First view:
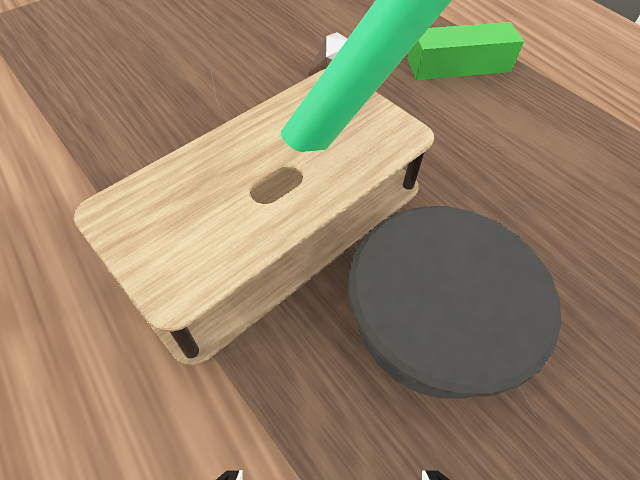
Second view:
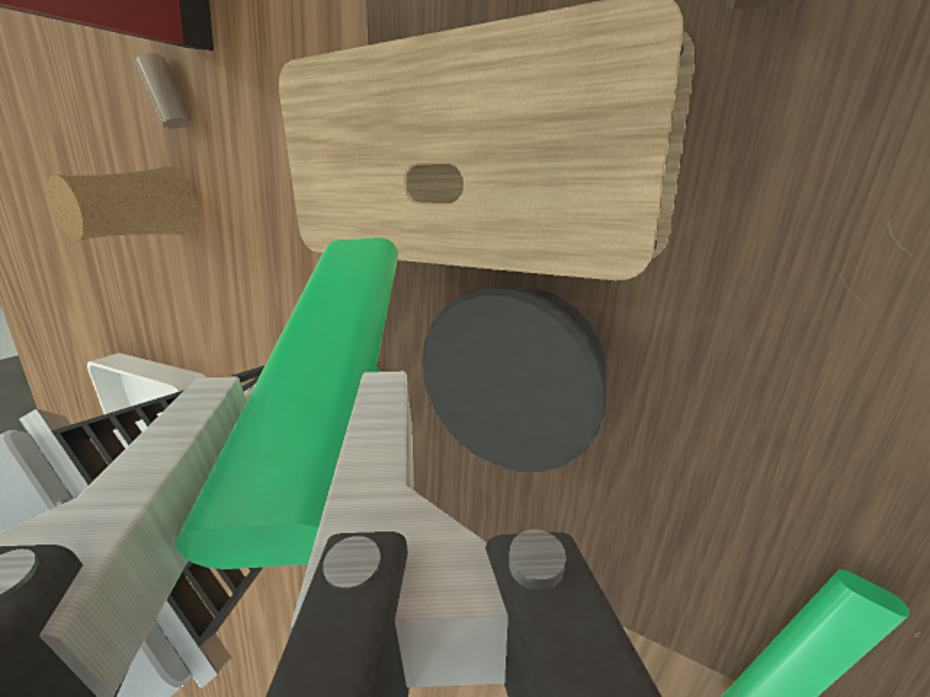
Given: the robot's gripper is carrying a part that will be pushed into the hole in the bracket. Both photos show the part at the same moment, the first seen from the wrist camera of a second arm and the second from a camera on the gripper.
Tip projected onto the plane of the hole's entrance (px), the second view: (432, 238)
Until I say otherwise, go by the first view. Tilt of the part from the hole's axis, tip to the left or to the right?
Left
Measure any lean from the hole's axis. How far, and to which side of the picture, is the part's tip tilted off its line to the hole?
34° to the left
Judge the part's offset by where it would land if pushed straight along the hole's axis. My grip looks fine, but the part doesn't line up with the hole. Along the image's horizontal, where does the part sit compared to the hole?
To the right of it.
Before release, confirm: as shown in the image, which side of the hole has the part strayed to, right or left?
Right
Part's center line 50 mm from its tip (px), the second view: (313, 391)
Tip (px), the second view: (361, 254)
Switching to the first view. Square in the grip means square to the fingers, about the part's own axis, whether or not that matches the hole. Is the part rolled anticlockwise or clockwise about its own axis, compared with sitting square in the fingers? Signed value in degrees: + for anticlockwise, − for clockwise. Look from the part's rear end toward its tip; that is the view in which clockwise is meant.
2
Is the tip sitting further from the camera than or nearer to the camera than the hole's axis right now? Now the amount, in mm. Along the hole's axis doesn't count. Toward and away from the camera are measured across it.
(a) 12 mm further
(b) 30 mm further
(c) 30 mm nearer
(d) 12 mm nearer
d
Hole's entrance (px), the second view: (432, 184)
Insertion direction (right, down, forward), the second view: [0.50, -0.32, 0.81]
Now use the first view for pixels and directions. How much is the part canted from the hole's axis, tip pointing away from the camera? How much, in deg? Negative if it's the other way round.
-7
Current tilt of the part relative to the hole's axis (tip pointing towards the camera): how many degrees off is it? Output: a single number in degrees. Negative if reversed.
7
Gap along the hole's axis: 32 mm
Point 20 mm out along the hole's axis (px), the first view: (273, 140)
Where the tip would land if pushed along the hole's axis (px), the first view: (305, 211)
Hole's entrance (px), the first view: (276, 183)
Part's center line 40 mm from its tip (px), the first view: (406, 10)
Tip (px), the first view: (305, 139)
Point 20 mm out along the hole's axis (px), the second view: (388, 186)
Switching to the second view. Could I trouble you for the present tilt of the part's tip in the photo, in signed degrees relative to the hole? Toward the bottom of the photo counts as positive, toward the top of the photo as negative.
-20°
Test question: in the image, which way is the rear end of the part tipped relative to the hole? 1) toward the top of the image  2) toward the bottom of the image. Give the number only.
2
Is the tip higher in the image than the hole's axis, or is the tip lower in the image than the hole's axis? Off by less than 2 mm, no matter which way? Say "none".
Lower
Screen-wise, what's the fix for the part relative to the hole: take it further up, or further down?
Take it further up on the screen.
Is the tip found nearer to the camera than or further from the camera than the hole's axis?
Further
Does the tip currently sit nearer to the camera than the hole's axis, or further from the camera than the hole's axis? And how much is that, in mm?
Further, 3 mm
